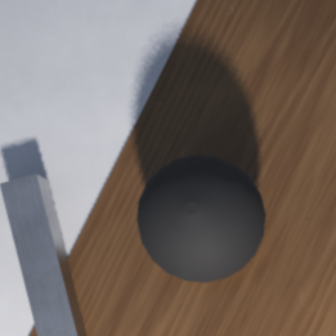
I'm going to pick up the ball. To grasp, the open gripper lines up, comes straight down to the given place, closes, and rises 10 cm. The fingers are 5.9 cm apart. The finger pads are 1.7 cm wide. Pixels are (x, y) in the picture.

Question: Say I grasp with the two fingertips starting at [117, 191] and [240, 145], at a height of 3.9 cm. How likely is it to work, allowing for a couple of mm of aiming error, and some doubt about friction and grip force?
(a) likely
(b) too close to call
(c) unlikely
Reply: b
